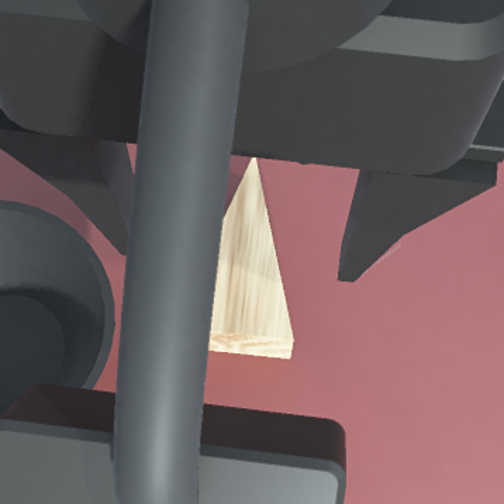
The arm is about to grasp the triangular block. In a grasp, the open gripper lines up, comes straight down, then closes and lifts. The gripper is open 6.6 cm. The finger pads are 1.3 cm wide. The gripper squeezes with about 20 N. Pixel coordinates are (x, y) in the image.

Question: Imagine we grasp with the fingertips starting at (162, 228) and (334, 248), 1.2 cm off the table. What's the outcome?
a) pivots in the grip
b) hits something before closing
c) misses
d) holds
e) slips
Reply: d
